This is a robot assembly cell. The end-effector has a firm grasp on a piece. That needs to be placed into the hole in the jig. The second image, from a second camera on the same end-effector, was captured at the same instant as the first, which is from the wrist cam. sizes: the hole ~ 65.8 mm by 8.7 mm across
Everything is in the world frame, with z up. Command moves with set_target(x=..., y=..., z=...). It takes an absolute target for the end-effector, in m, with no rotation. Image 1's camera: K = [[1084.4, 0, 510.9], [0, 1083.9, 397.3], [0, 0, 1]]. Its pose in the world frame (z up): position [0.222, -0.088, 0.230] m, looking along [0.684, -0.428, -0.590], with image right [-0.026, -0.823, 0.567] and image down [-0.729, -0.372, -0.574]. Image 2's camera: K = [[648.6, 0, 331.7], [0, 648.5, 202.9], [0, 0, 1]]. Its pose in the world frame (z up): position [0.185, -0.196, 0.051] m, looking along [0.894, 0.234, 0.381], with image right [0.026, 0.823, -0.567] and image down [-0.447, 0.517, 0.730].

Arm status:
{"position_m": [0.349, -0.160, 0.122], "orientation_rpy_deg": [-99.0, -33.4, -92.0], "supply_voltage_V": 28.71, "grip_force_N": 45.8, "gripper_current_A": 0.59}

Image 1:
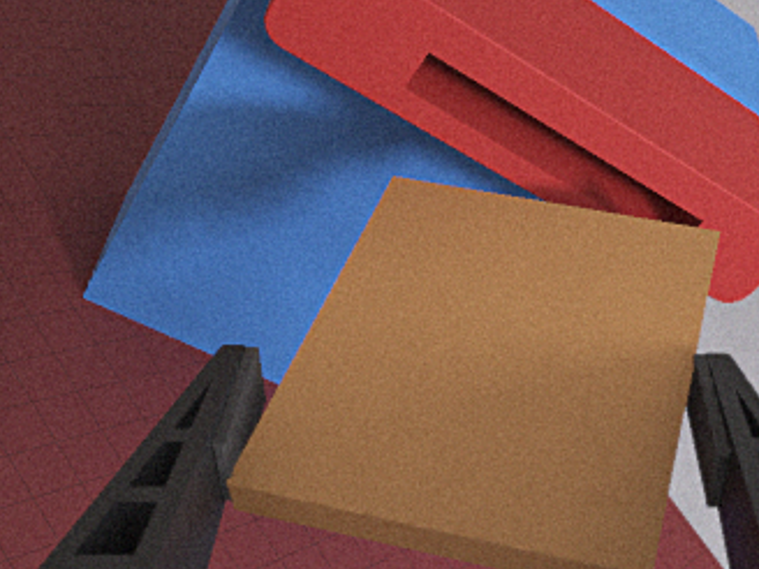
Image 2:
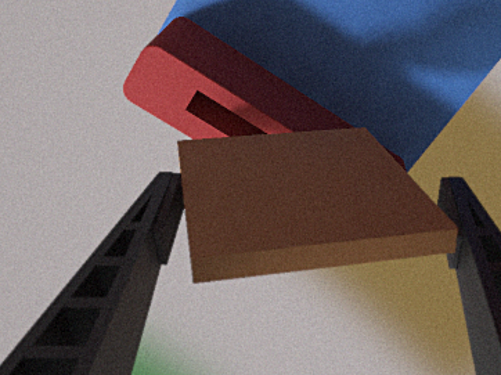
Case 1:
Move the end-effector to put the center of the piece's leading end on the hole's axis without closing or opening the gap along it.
set_target(x=0.349, y=-0.158, z=0.129)
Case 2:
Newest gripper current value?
0.59 A
